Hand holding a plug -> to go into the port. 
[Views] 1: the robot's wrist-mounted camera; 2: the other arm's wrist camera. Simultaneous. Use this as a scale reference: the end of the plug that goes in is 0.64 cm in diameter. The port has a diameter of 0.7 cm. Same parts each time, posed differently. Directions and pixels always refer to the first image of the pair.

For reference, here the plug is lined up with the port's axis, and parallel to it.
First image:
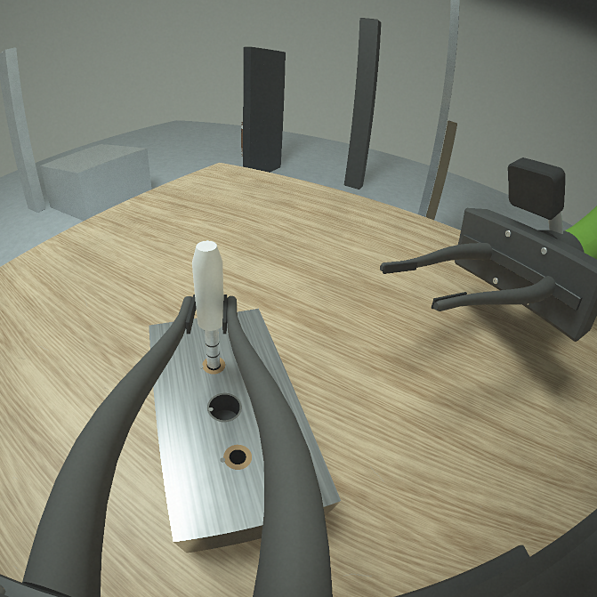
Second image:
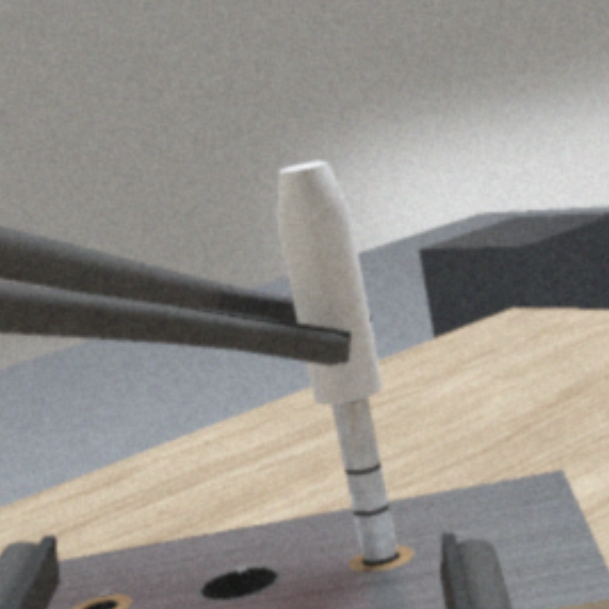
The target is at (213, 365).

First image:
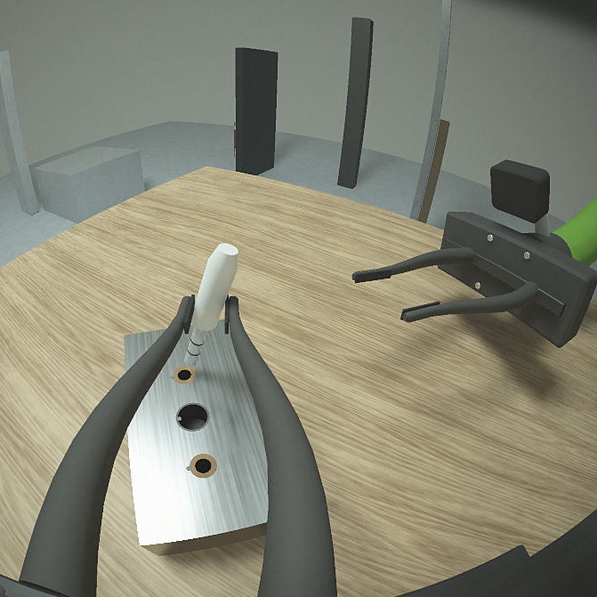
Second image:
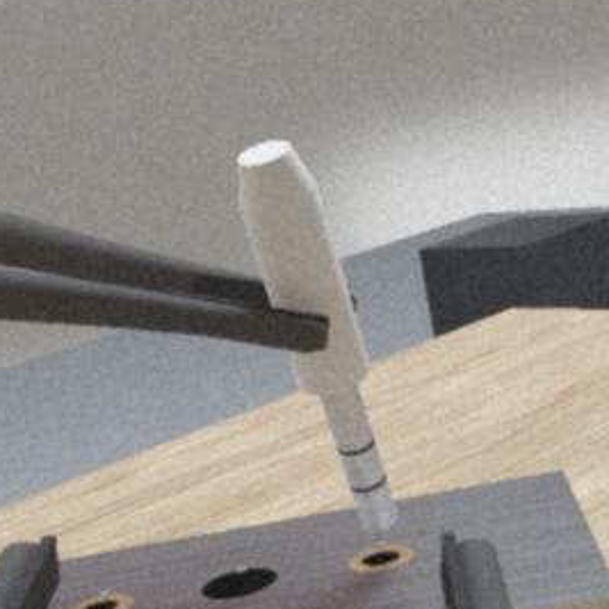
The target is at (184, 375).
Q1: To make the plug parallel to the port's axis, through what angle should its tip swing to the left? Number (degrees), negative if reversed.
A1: -16
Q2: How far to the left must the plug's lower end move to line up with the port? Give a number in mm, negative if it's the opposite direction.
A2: 4.0
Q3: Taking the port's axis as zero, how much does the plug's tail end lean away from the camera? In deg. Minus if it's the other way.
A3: -4
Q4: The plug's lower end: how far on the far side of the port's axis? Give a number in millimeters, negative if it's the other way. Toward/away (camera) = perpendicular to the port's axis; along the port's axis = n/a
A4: 1.5
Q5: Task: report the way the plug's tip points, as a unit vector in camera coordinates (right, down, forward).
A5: [-0.28, 0.74, 0.61]

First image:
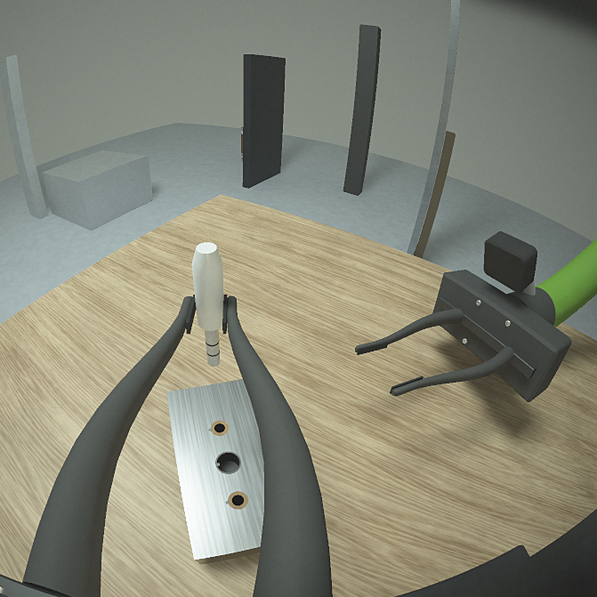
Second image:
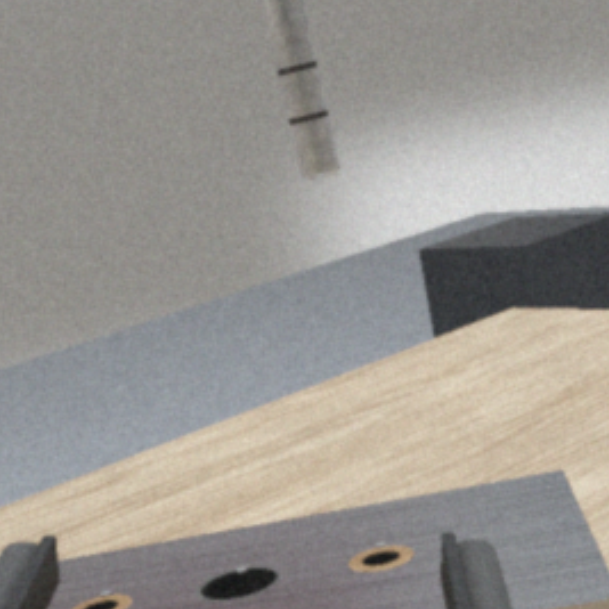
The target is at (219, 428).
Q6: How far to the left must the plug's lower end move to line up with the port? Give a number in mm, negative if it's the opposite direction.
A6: -0.8
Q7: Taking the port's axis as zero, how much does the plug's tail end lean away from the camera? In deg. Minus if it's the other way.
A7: -2
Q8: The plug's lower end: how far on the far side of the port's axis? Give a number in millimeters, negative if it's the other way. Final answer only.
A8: 2.5
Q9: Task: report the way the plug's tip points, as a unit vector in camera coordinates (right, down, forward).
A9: [0.01, 0.76, 0.65]

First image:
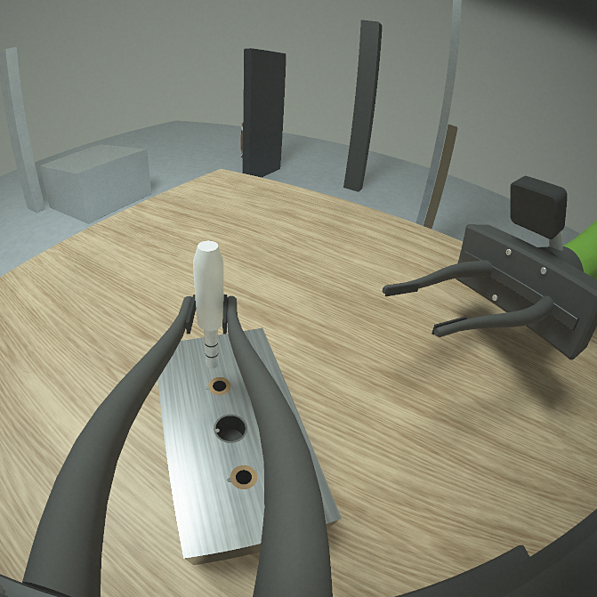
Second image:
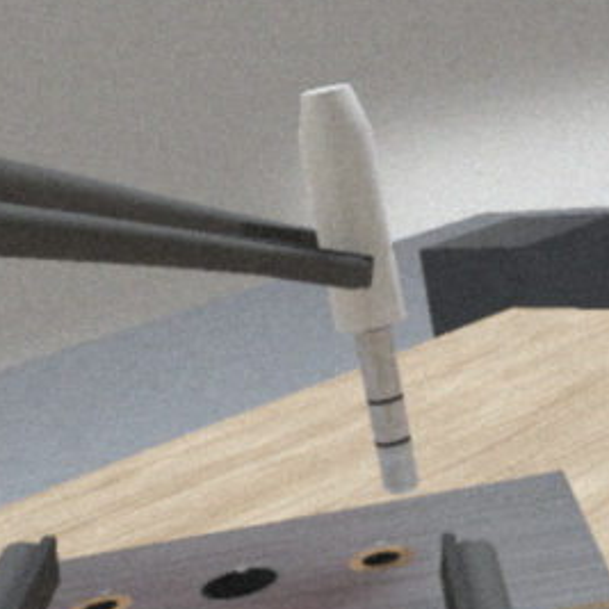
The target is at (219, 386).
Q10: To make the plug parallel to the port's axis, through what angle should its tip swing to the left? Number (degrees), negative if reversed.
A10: -1
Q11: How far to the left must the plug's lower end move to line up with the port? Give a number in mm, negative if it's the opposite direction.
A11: -3.1
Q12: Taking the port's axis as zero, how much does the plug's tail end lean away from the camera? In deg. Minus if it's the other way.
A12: 0
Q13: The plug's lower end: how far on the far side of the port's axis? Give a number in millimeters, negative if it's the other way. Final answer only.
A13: 5.5
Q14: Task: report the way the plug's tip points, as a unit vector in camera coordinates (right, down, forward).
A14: [-0.01, 0.78, 0.62]

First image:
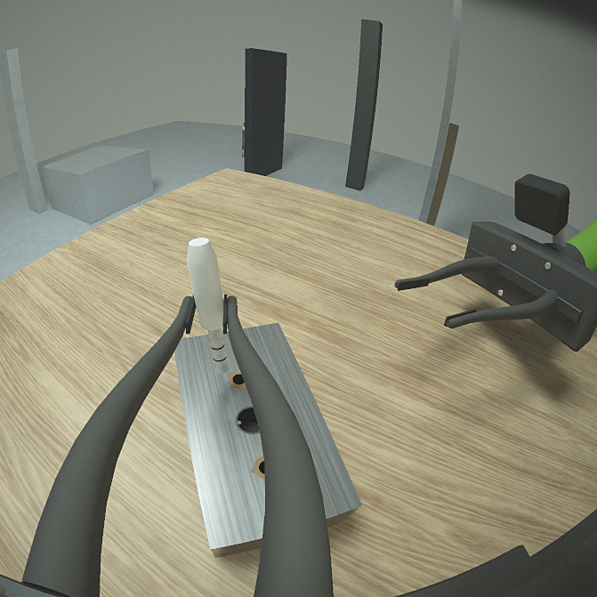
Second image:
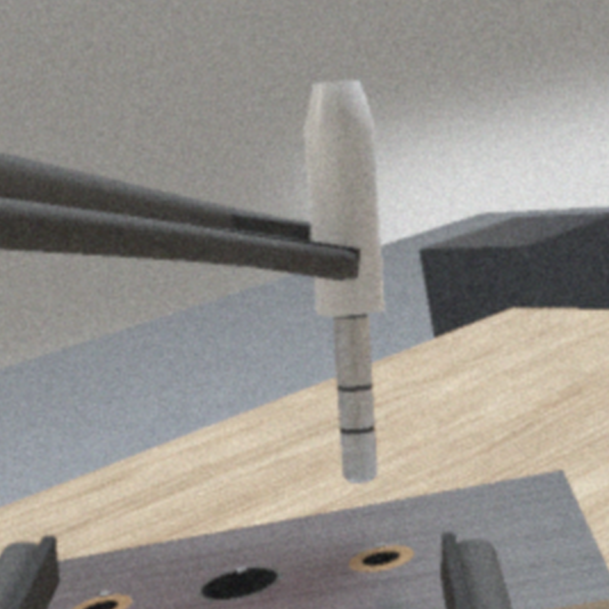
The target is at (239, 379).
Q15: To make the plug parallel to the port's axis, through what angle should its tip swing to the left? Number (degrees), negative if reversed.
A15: 6
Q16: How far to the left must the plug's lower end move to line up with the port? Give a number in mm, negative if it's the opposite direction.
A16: -8.4
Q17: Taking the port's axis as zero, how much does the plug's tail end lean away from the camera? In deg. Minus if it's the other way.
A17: 6
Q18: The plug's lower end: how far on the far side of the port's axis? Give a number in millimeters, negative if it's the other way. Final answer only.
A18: -3.3
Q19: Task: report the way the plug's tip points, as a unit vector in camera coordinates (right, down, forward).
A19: [0.12, 0.84, 0.53]
